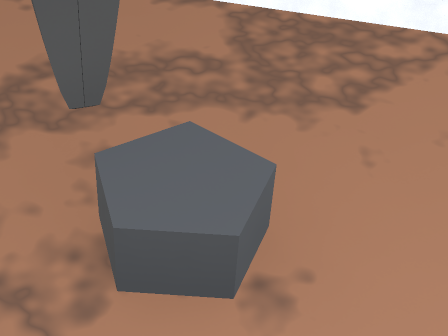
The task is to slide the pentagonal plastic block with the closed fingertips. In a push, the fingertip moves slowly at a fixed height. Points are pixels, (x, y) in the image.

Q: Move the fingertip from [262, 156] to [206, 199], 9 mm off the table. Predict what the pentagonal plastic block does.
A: It slides along with almost no turn.
